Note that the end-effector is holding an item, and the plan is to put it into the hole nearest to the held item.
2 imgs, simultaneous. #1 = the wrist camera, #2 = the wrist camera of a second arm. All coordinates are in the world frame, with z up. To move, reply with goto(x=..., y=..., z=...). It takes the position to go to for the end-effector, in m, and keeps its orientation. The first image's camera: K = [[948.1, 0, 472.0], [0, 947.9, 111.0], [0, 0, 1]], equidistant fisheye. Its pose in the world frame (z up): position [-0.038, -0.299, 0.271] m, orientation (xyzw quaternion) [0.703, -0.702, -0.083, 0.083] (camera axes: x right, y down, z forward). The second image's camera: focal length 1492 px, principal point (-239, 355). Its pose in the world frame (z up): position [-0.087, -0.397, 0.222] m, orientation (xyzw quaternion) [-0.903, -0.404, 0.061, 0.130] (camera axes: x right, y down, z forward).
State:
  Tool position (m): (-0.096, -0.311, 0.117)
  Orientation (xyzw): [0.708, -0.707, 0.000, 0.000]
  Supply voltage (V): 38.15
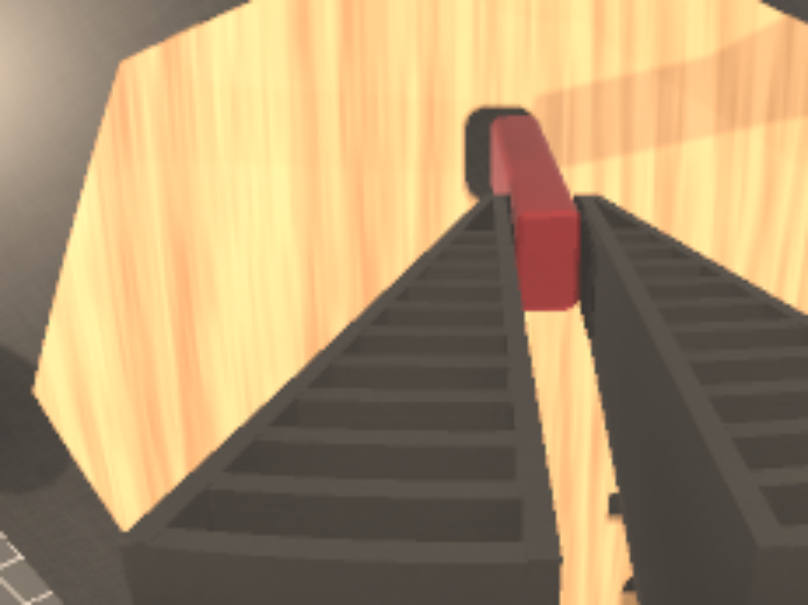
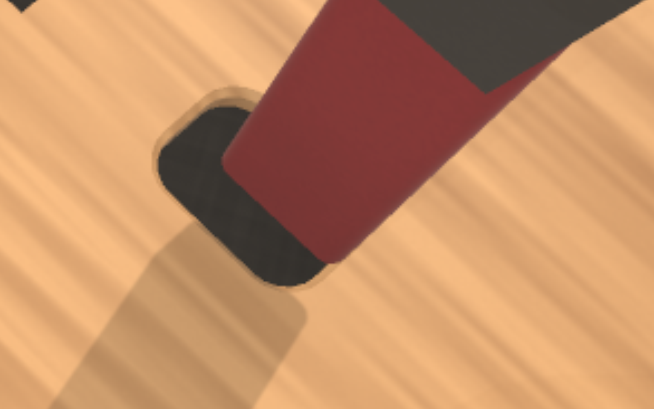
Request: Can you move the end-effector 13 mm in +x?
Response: goto(x=-0.083, y=-0.311, z=0.117)
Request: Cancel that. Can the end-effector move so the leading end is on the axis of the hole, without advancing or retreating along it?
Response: goto(x=-0.100, y=-0.308, z=0.117)
